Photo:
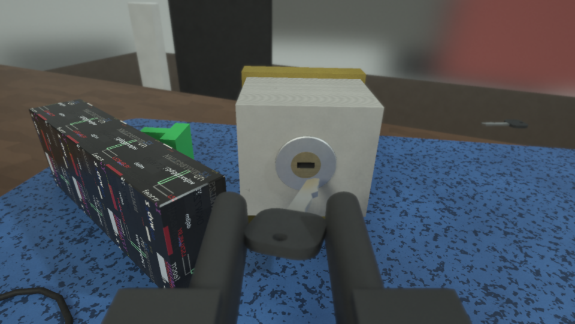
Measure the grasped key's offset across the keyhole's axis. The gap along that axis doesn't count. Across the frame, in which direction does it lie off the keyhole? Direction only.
right
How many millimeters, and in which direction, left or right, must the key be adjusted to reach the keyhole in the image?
3.5 mm, left
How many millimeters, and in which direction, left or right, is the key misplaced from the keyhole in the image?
3.5 mm, right
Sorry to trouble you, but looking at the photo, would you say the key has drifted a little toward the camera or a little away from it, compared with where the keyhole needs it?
away
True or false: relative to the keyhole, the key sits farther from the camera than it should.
True
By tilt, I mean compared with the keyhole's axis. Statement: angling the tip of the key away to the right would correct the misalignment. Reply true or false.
false
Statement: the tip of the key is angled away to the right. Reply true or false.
true
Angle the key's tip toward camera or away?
toward
